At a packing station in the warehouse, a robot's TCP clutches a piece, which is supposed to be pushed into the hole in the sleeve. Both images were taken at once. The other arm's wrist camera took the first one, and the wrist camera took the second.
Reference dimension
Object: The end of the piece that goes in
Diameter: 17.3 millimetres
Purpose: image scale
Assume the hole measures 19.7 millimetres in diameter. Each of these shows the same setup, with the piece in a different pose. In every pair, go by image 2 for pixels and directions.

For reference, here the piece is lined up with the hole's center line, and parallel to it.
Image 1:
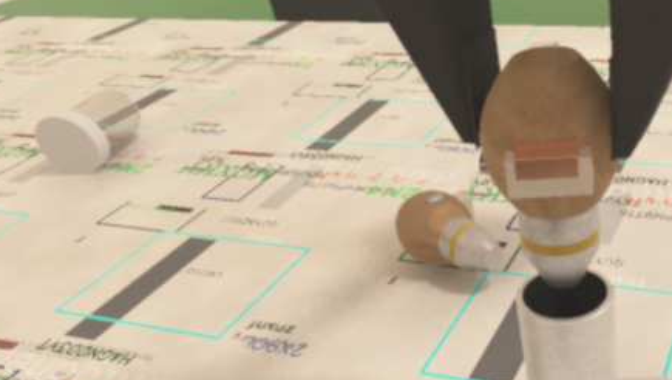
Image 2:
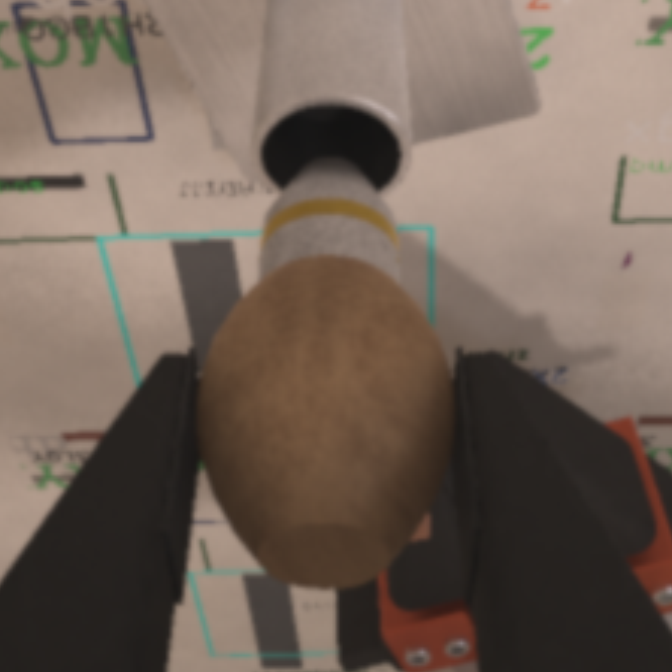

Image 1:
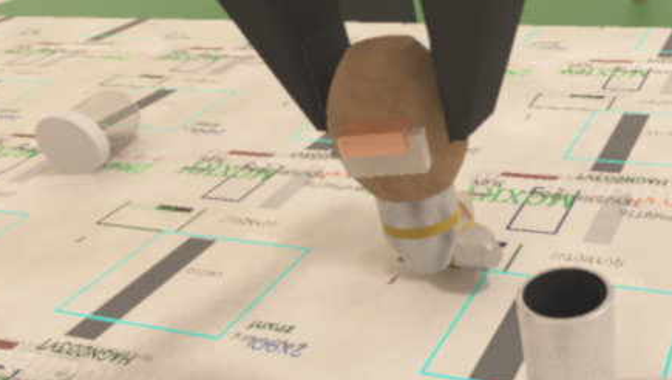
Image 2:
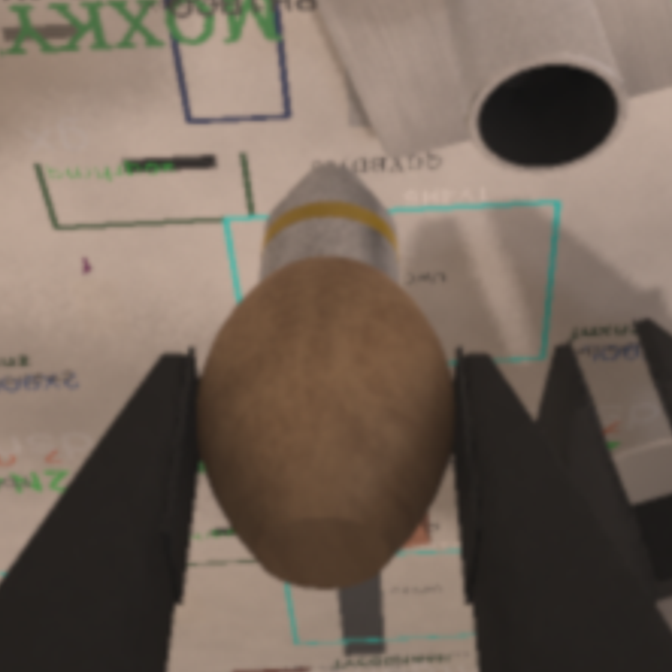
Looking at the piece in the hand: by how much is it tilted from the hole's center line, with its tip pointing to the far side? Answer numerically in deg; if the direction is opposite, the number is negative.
3
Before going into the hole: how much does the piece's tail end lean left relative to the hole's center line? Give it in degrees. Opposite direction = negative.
1
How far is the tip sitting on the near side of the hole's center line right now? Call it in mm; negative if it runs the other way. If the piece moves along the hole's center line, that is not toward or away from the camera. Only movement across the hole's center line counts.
-1.1
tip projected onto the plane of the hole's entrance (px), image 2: (331, 151)

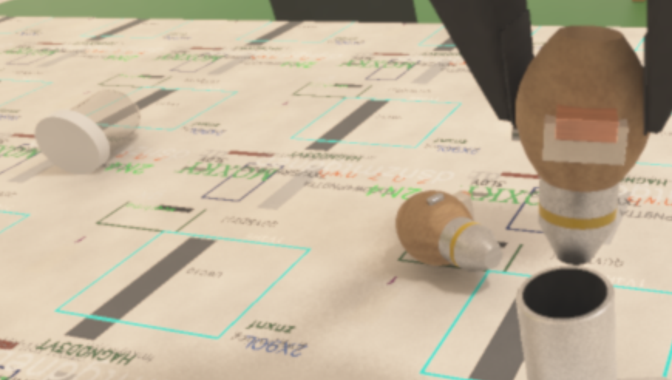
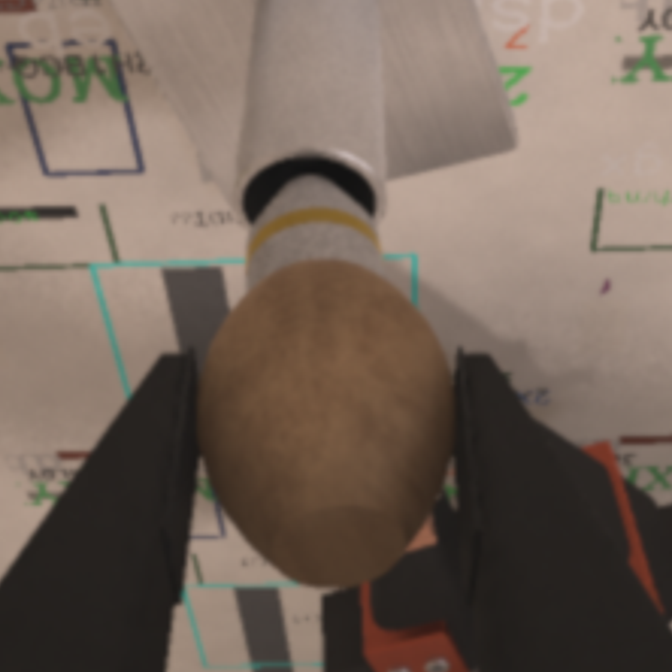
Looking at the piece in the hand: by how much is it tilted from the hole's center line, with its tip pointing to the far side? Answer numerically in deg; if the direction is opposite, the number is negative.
7
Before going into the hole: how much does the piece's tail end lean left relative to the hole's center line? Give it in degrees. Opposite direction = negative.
-5
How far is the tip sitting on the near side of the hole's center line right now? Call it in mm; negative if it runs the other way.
6.8
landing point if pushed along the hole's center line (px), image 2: (310, 170)

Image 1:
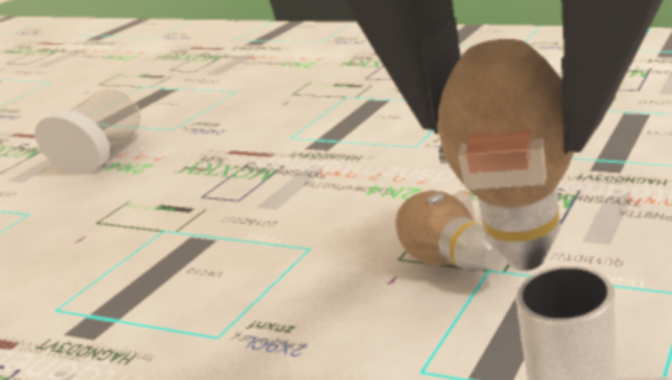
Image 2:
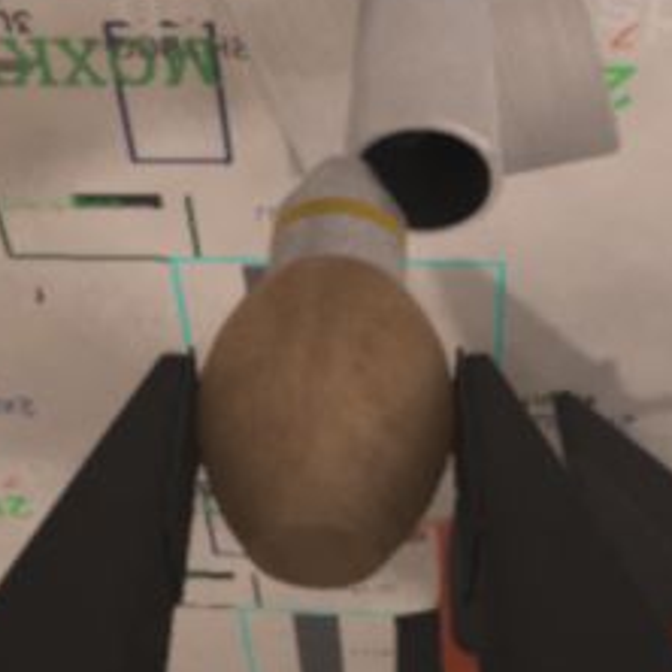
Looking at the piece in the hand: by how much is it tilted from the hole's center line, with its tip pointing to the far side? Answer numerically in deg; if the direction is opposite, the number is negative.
-3
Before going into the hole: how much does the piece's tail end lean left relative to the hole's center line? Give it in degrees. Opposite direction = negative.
0
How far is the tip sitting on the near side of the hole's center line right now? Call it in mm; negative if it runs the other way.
4.1
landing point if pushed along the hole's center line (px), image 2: (346, 155)

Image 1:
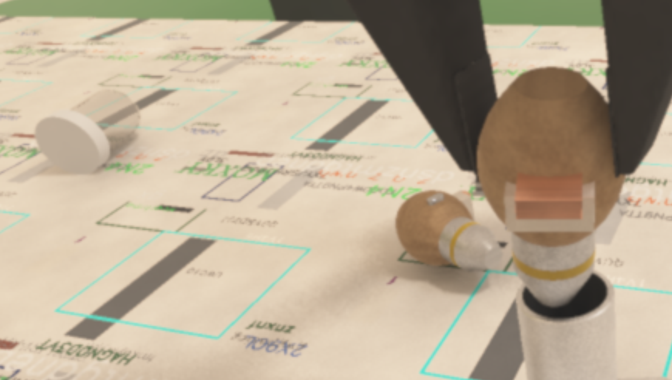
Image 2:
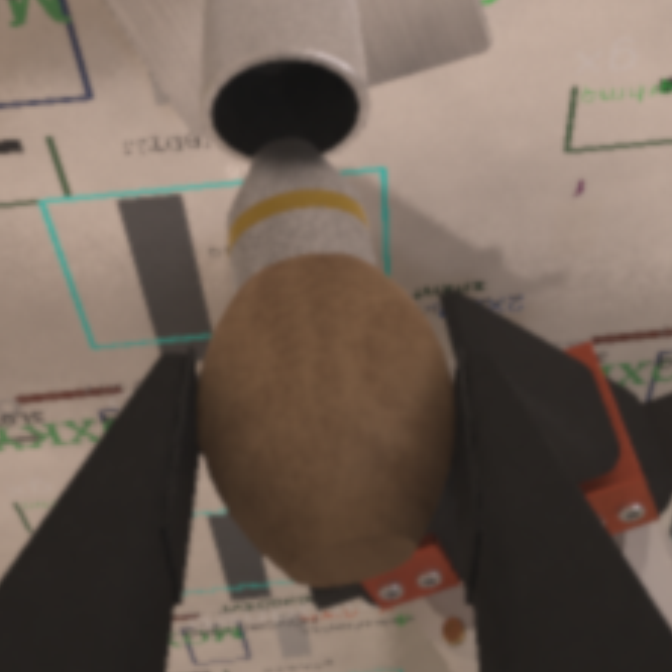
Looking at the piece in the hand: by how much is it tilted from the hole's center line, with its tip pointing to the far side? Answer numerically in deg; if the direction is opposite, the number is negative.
-4
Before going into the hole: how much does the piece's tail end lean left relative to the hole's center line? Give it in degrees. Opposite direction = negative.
-5
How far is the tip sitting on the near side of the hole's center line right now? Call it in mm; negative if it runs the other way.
-5.1
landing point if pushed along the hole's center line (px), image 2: (284, 139)

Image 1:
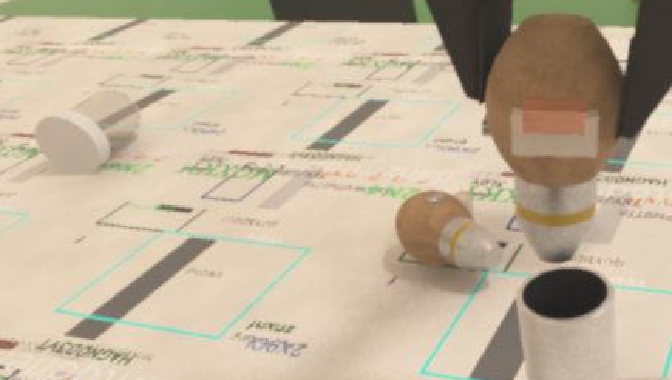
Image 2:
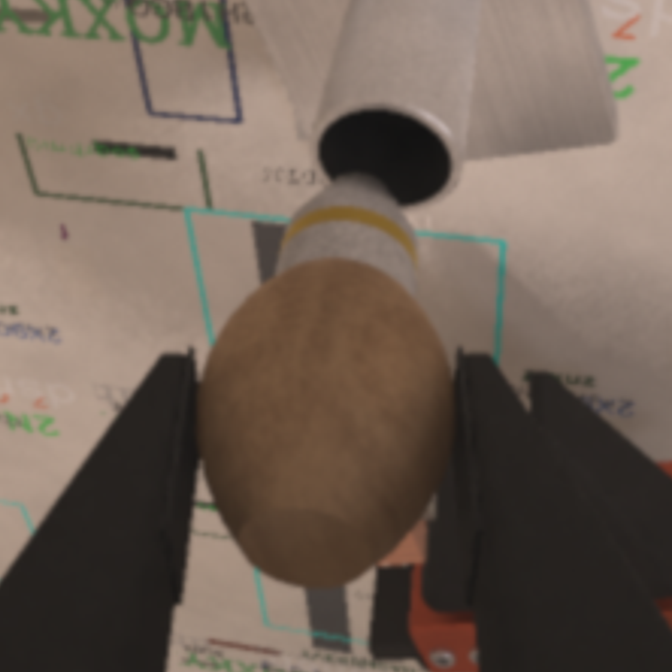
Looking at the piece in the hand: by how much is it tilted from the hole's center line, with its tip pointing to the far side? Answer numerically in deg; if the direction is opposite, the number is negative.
6
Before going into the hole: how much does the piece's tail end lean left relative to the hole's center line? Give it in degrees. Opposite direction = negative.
-3
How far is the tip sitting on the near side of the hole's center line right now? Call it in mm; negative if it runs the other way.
1.3
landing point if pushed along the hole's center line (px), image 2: (369, 149)
